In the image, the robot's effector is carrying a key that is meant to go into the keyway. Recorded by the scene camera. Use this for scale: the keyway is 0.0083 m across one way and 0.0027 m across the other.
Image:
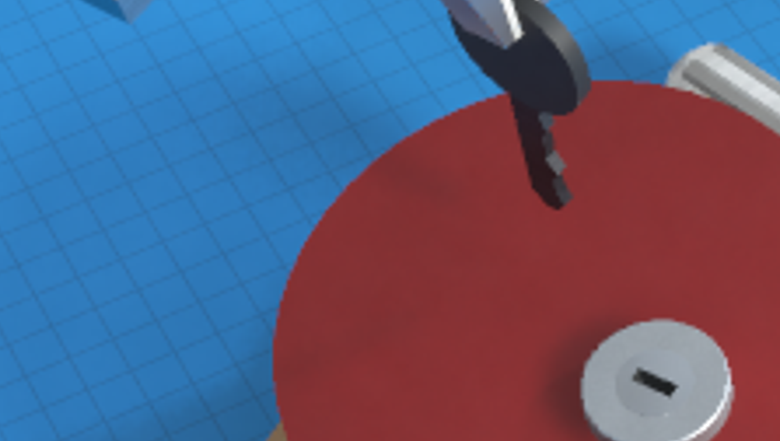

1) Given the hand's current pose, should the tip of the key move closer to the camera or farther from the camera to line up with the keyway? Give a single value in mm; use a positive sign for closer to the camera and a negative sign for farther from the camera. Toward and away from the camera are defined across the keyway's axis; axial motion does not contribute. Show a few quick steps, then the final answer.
Tip at [555, 202], keyway at [654, 382]
Gap along the axis ≈ 7.4 mm
Pushed straight in, it lands at [561, 226]
Its miss has a component of 174.0 px farther from the camera
Scale that way ≈ 4.62 px/mm
Offset = 174.0 / 4.62 = 37.7 mm
Answer: 37.7
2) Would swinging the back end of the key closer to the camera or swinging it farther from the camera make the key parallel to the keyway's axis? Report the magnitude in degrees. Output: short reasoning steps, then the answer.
Tip at [555, 202]
30 mm back along its center line: [531, 97]
If it were straight, that would be at [528, 99]
The difference has a component of 0.6 px farther from the camera
At about 4.65 px/mm, that's 0.6 / 4.65 = 0.1 mm
Its back end leans asin(0.1 / 30) = 0° that way
Answer: 0°
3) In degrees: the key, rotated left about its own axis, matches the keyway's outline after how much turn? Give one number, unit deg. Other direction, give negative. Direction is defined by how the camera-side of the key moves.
-6
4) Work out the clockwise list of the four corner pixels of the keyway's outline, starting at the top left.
[638, 367], [678, 385], [670, 397], [630, 379]
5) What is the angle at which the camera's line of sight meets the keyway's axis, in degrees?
33
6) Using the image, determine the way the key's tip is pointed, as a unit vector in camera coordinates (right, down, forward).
[0.10, 0.43, 0.89]
